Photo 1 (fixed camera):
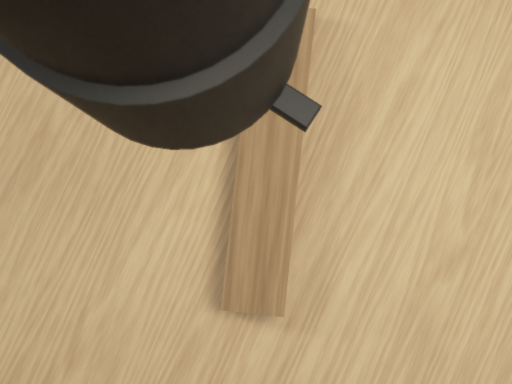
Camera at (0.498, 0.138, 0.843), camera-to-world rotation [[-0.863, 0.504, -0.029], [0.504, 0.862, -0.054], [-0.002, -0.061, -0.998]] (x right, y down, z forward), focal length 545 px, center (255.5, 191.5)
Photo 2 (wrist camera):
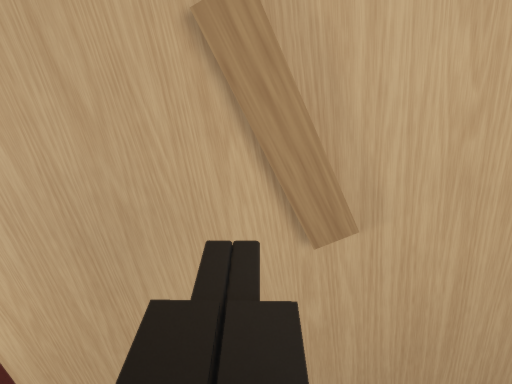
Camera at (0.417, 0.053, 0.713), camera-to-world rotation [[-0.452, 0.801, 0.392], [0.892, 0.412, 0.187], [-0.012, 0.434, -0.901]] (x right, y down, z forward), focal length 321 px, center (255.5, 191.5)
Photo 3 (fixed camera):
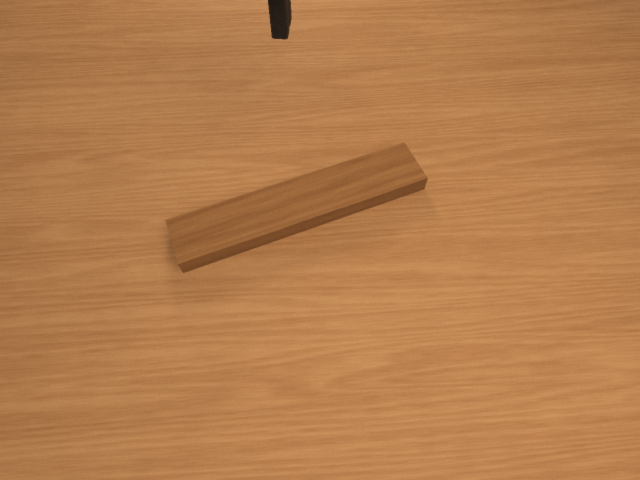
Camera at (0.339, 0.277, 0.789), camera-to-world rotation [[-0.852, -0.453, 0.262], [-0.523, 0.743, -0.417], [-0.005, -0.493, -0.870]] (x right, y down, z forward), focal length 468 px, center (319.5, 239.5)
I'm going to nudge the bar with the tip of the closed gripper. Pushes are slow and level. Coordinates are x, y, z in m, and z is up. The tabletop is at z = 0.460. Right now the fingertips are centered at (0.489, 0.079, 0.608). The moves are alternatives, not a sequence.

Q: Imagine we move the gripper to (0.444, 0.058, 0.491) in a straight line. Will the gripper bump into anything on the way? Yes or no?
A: No

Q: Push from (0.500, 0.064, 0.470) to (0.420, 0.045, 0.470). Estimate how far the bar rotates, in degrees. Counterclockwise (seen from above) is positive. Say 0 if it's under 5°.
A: -15

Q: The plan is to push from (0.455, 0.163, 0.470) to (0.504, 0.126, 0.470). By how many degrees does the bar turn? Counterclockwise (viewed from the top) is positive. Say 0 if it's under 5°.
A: -23

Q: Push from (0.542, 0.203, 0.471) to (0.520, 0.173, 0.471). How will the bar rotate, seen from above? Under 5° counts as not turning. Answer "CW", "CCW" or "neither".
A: neither

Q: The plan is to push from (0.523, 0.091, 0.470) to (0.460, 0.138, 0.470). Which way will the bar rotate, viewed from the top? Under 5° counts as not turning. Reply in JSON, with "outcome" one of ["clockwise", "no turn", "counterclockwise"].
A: {"outcome": "counterclockwise"}

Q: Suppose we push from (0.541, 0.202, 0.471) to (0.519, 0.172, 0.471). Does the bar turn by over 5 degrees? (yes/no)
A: no

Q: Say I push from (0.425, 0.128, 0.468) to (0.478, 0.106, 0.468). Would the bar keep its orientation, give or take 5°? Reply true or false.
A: false

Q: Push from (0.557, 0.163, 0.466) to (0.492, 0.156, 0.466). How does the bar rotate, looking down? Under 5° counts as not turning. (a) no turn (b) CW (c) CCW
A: c

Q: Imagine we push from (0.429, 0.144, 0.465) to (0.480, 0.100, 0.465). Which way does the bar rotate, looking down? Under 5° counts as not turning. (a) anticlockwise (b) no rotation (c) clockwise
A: c
